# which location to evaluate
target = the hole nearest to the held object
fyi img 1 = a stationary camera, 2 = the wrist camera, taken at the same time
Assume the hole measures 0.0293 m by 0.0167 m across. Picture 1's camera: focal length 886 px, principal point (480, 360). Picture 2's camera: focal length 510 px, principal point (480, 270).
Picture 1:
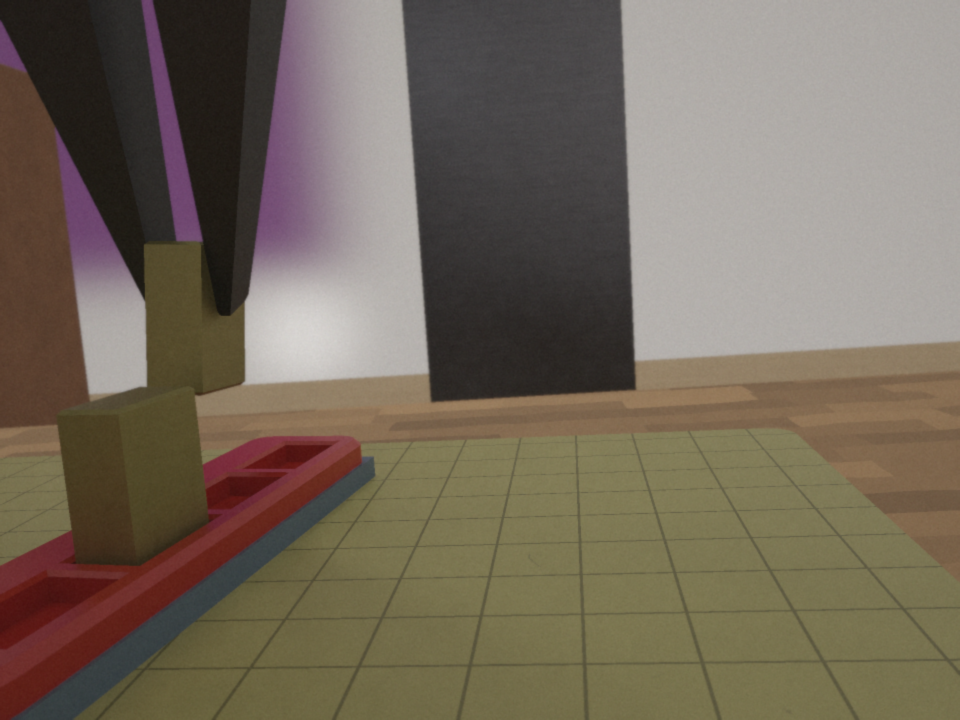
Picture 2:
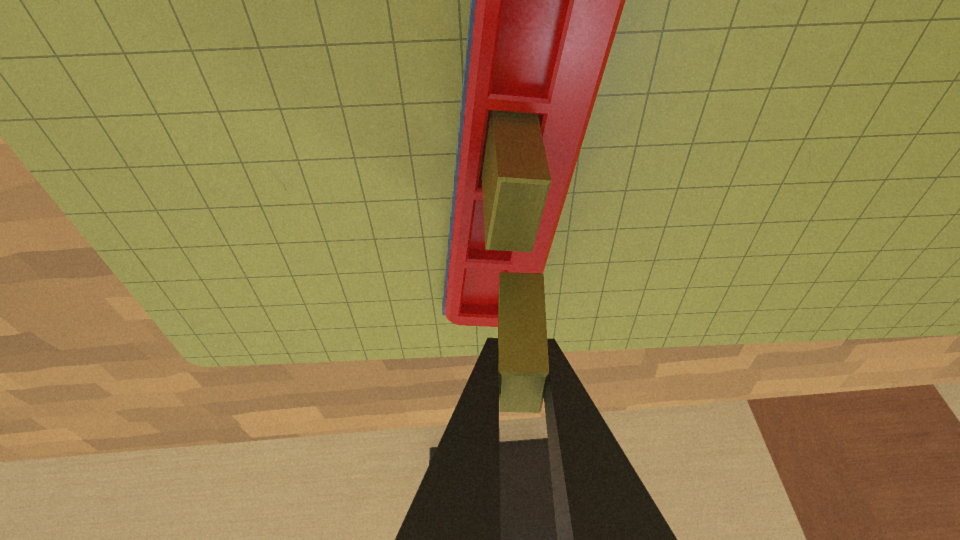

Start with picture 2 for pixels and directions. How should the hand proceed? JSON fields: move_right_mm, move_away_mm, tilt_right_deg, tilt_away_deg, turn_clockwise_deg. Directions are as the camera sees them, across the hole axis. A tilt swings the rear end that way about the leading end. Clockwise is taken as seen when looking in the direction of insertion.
{"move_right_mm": -6.8, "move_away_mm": -6.2, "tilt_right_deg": 4, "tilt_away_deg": -4, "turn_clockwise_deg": 7}
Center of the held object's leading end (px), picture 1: (198, 389)
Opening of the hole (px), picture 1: (228, 489)
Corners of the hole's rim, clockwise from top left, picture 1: (165, 507), (227, 473), (284, 473), (228, 508)
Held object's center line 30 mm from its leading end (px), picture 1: (197, 270)
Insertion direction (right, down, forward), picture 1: [0.06, 0.99, 0.14]
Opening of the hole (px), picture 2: (494, 234)
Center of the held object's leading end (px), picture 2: (519, 295)
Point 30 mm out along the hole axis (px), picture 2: (499, 297)
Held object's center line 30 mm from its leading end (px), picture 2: (520, 374)
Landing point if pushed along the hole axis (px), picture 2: (513, 244)
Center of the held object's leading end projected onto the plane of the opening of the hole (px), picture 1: (209, 483)
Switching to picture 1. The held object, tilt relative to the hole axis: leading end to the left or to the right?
Left
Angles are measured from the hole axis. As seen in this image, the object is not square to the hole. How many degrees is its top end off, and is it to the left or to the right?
5 degrees, to the right
